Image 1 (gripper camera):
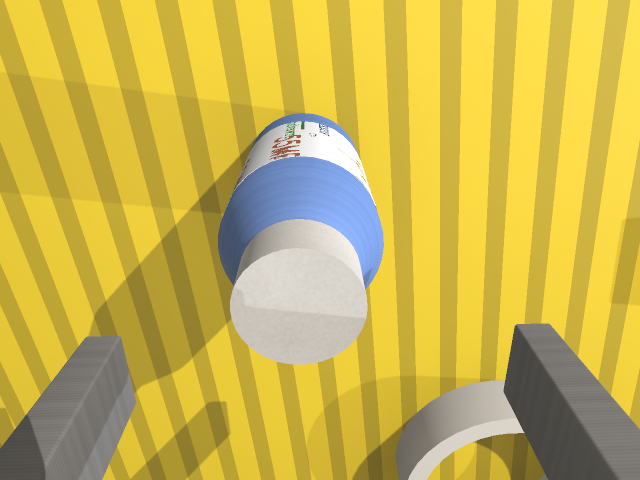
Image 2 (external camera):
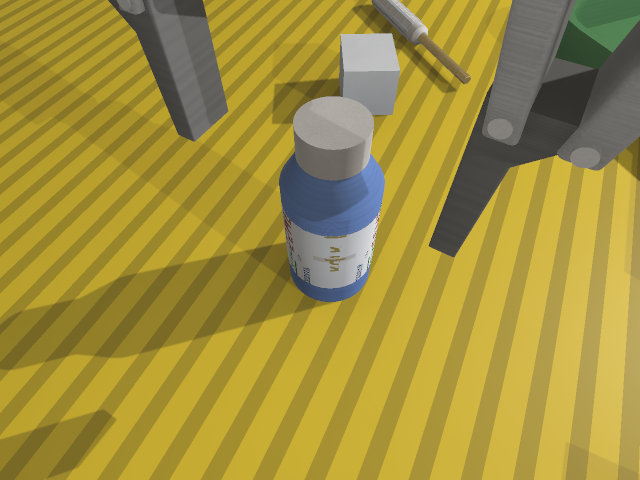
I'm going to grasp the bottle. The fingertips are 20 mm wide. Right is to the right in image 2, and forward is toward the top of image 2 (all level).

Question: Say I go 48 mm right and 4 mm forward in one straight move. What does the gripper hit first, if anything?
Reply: The bottle
